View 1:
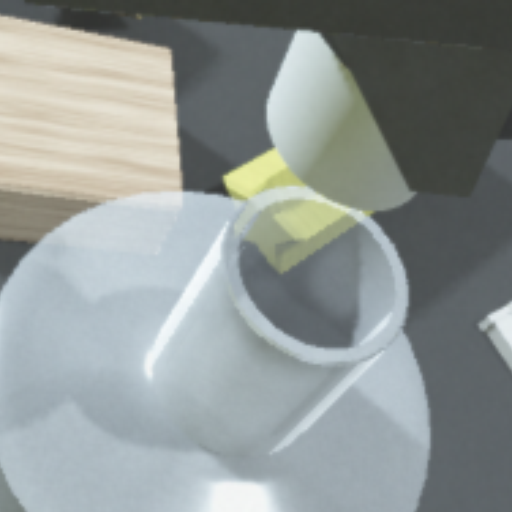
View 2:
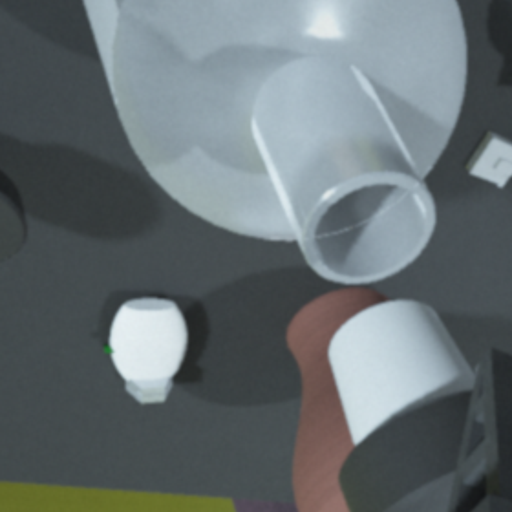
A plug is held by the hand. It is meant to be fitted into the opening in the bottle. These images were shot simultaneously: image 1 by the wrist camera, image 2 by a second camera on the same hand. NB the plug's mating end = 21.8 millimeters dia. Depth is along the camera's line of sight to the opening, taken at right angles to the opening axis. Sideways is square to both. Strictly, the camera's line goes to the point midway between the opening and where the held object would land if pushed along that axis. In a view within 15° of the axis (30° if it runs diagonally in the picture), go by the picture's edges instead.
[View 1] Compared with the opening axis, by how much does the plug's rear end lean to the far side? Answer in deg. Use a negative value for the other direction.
0
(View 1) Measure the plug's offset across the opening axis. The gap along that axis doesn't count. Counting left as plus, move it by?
-6.8 mm
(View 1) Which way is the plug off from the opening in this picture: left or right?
left
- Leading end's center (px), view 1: [349, 135]
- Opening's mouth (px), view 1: [319, 272]
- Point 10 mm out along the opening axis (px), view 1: [350, 232]
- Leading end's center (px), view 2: [385, 340]
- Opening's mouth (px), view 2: [371, 234]
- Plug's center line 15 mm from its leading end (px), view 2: [418, 414]
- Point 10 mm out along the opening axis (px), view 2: [390, 273]
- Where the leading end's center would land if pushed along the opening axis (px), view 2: [335, 231]
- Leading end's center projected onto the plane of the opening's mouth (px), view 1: [267, 252]
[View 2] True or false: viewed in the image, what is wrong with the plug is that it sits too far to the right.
False
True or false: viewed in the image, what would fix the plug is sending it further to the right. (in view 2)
True
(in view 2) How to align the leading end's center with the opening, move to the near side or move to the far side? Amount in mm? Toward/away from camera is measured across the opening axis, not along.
4.2 mm to the far side
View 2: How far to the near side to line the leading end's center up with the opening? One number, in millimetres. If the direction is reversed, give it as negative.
-4.2
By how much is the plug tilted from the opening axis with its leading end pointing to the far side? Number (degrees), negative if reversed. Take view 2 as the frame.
0
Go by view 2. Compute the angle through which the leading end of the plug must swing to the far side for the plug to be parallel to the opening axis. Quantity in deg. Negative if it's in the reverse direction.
0
